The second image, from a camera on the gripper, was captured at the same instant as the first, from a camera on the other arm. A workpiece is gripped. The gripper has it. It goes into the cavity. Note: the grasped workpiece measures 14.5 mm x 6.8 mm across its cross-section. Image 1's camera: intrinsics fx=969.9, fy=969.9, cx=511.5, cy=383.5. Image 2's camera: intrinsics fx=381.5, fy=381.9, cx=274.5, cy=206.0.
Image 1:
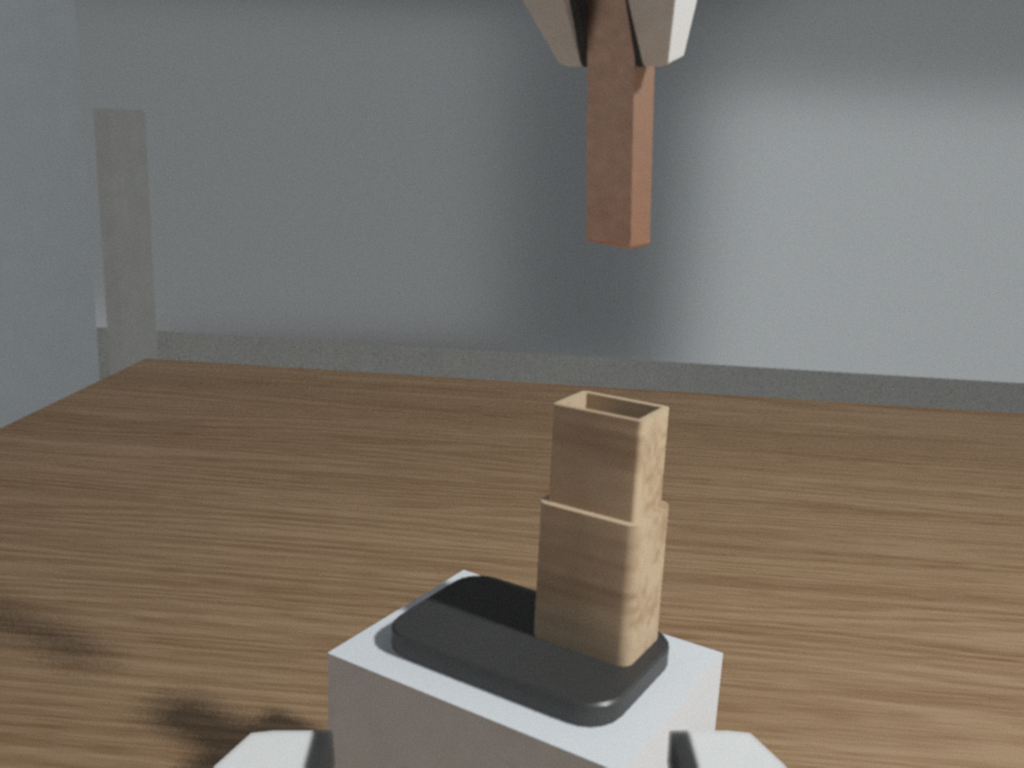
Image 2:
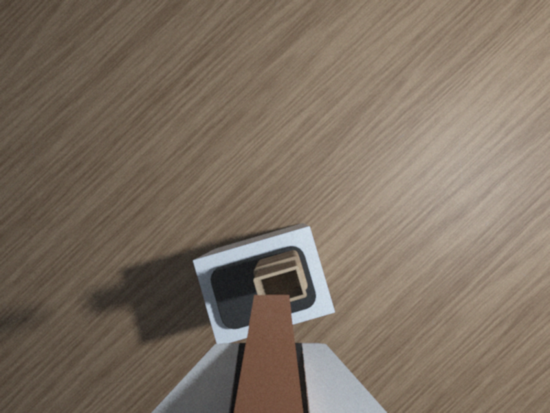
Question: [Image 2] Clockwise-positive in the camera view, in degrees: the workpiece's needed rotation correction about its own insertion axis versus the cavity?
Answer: -16°

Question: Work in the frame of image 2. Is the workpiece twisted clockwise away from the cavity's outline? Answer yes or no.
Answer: Yes

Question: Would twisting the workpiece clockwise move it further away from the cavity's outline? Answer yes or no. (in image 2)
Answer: Yes

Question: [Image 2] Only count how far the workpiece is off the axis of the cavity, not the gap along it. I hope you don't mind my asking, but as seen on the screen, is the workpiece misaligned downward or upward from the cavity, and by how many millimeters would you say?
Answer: Upward, 1.7 mm

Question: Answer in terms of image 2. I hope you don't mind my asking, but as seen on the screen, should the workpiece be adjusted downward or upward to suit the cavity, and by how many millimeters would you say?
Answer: Downward, 1.7 mm

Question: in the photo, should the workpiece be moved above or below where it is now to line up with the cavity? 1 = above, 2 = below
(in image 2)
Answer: 2

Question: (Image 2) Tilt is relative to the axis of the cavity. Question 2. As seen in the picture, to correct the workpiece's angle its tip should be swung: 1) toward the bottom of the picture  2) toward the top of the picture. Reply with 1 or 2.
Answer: 1

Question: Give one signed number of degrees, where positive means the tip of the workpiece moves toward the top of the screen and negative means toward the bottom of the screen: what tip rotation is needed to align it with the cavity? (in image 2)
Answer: -6

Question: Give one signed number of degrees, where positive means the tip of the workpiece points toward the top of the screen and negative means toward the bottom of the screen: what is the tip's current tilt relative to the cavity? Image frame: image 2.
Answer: 6

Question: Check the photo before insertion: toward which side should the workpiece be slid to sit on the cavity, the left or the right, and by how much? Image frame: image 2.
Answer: The right, 3.2 mm

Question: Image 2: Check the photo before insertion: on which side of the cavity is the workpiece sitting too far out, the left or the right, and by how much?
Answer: The left, 3.2 mm
